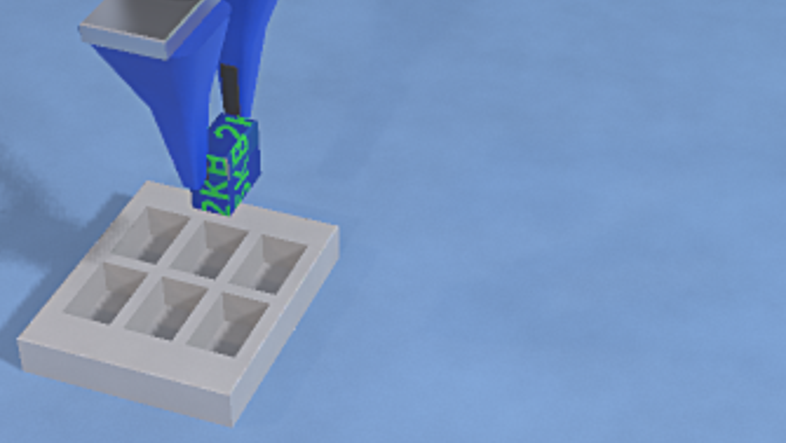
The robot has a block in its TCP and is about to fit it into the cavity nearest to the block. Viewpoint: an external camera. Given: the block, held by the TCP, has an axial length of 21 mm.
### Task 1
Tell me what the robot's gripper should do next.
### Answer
Move the block 2.8 mm left and 5.6 mm towards the camera. Then guide it straight in.
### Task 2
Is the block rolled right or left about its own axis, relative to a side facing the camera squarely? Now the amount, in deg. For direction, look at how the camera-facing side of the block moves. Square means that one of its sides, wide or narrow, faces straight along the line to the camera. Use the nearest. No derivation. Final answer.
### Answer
27° left
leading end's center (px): [227, 192]
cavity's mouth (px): [228, 323]
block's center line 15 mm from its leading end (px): [224, 153]
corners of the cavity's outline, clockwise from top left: [222, 291], [270, 303], [234, 357], [184, 344]
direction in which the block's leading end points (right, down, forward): [-0.04, 0.77, 0.63]
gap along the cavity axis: 48.1 mm
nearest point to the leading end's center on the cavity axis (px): [218, 204]
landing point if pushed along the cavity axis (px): [236, 311]
